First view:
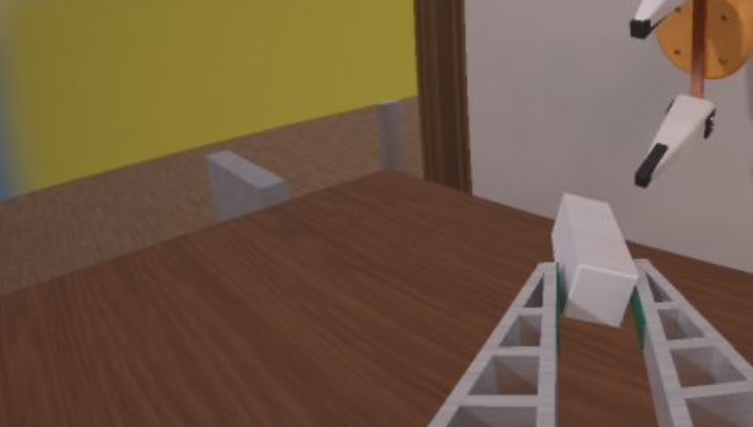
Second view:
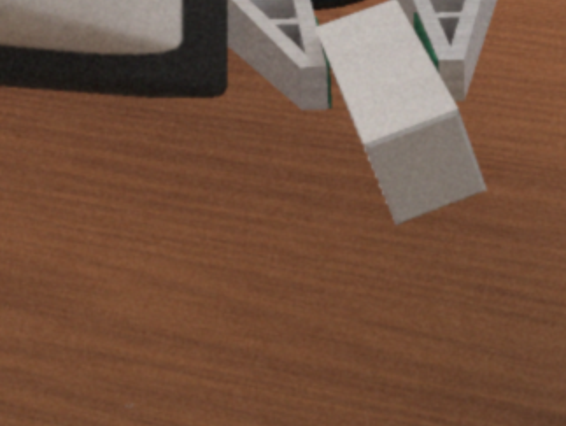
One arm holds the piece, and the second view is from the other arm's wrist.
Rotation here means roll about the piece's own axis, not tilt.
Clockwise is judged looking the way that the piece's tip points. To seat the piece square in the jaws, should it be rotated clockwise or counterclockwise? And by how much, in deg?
18 degrees counterclockwise
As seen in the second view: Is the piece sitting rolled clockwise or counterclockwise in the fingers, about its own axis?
Counterclockwise
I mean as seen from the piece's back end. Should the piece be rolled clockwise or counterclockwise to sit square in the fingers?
Counterclockwise
